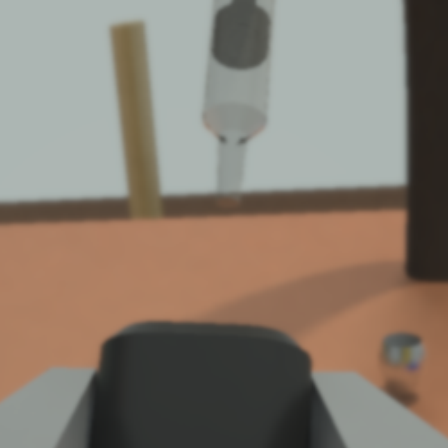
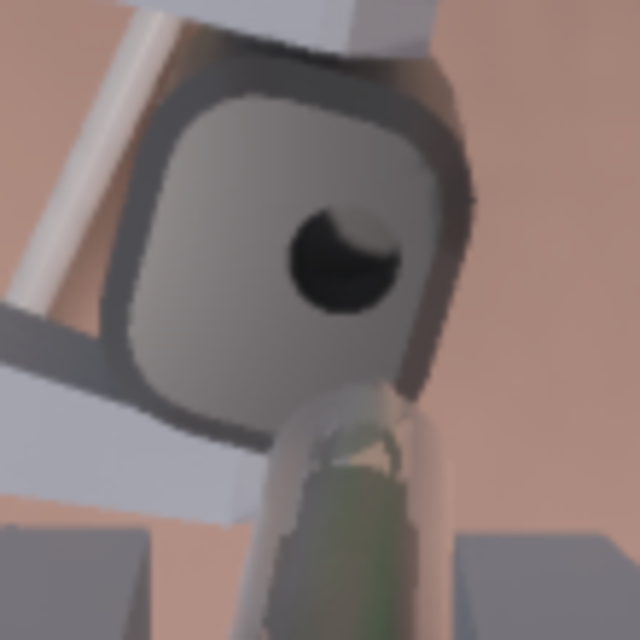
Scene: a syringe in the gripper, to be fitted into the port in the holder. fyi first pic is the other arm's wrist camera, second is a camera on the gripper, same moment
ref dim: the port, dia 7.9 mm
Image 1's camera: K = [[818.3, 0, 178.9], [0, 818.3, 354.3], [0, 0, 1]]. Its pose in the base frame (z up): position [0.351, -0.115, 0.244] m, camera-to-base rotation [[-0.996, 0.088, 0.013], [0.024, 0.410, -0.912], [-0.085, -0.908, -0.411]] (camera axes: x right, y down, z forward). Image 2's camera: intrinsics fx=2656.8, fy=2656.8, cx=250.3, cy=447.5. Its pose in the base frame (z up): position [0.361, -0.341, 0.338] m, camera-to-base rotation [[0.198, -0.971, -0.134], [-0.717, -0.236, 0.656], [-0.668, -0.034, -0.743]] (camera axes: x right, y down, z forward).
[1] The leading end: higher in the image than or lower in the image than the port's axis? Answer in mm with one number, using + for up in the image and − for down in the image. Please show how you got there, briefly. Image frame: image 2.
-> Leading end at (367, 404), port at (343, 260)
Gap along the axis ≈ 25.7 mm
Pushed straight in, it lands at (367, 303)
Its miss has a component of 42.7 px down in the image
Scale that way ≈ 13.98 px/mm
Offset = 42.7 / 13.98 = 3.1 mm
=> -3.1
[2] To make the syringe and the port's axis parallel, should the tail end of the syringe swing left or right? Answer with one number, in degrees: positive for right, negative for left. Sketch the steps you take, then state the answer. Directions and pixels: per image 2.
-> Leading end at (367, 404)
30 mm back along its center line: (347, 569)
If it were straight, that would be at (369, 569)
The difference has a component of 21.8 px left
At about 20.06 px/mm, that's 21.8 / 20.06 = 1.1 mm
Its tail end leans asin(1.1 / 30) = 2° that way, so its leading end points right
=> 2
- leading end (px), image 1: (227, 202)
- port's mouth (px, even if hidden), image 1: (197, 355)
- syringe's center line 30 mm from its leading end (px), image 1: (241, 36)
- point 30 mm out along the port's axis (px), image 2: (340, 374)
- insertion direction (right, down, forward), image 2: [0.04, -0.29, 0.96]
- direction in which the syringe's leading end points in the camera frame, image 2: [0.08, -0.29, 0.95]
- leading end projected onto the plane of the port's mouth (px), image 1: (216, 361)
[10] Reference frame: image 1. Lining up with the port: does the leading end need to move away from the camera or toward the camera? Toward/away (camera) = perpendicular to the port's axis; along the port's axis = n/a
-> toward
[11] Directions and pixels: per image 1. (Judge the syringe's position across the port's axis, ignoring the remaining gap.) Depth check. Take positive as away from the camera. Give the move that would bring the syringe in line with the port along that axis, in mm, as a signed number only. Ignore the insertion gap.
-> -2.1
